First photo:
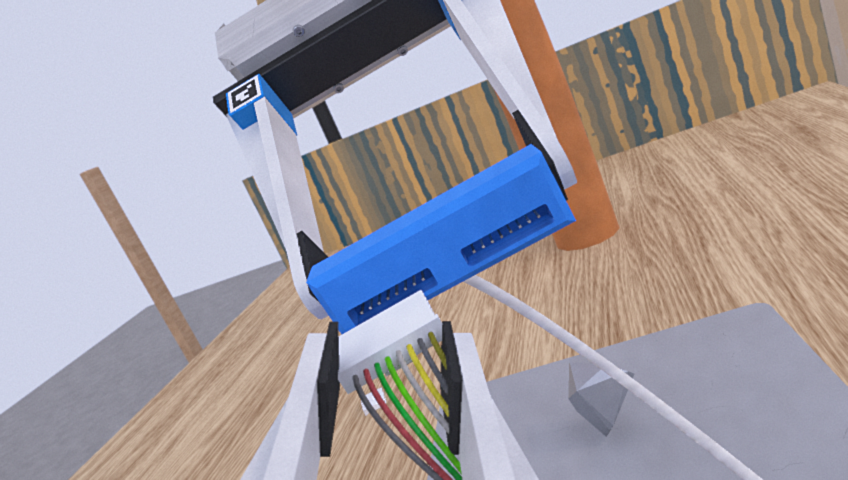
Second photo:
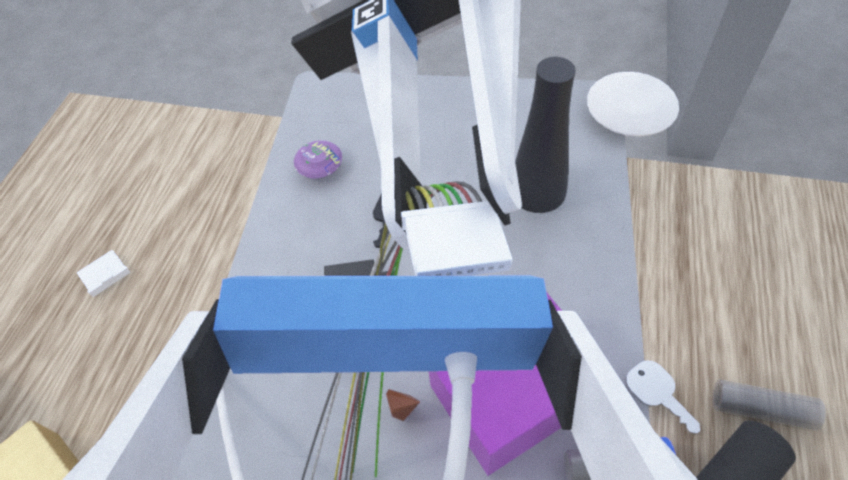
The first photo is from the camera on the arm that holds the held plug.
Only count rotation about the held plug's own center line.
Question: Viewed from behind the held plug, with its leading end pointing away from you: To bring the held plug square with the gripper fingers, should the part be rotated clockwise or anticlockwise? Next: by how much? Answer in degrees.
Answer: 29° clockwise

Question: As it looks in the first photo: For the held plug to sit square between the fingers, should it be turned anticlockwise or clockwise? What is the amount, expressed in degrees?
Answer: 29° clockwise

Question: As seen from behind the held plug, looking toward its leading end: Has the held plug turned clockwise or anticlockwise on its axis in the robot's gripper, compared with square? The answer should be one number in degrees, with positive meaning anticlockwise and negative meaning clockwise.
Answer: 29
